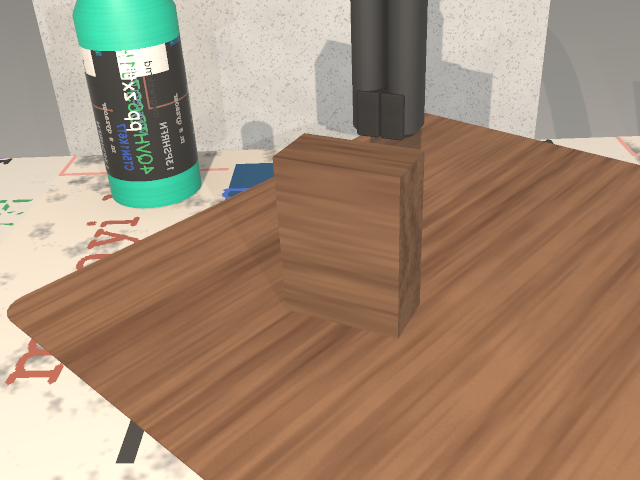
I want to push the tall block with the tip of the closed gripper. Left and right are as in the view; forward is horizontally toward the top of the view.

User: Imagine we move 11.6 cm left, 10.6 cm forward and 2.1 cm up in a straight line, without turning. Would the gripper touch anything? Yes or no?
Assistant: Yes
